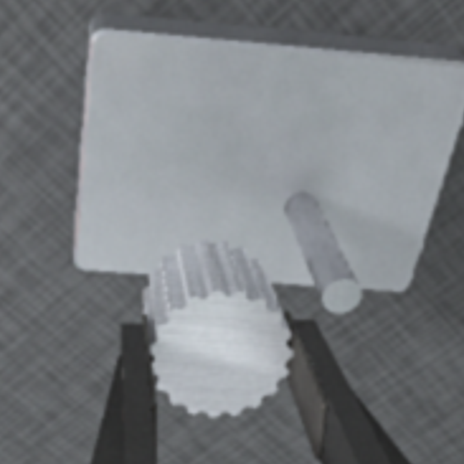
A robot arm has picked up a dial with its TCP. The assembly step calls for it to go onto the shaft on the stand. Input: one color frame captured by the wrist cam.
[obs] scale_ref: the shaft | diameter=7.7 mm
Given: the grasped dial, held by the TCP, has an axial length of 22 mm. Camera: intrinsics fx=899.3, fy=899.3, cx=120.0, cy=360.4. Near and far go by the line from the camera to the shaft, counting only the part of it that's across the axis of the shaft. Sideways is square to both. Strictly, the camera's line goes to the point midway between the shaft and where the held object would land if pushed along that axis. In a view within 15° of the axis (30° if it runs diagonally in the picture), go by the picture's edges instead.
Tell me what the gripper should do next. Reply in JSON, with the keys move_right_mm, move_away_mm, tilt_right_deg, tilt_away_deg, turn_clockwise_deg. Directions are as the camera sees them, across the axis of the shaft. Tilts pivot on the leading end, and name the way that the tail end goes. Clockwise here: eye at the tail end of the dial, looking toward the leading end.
{"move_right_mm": 24.3, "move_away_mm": 12.1, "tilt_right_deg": -1, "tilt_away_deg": 6, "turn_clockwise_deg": 0}
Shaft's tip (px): (341, 296)
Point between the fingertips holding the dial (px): (214, 338)
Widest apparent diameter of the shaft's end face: 41 px
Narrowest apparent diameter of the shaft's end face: 32 px
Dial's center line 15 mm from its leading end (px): (215, 335)
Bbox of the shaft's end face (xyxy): [322, 279, 361, 313]
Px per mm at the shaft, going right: 5.3
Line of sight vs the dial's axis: 26 degrees
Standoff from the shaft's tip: 4.0 mm
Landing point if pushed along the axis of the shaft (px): (204, 288)
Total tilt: 6 degrees
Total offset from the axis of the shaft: 27.2 mm
